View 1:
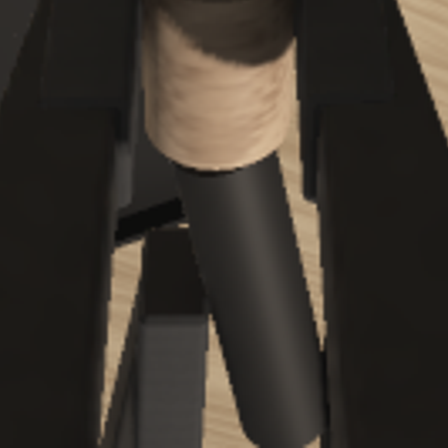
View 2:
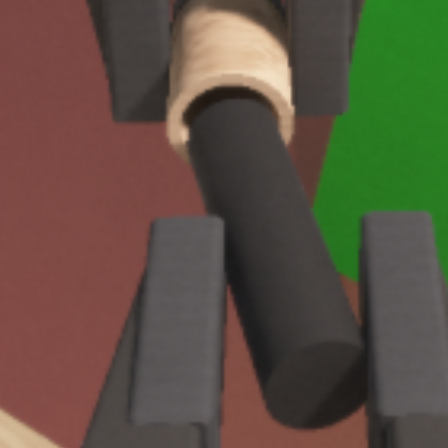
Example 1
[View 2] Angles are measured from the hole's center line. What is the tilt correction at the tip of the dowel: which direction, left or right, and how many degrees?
Right, 11°

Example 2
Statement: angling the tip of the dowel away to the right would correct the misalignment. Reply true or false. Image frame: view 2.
true
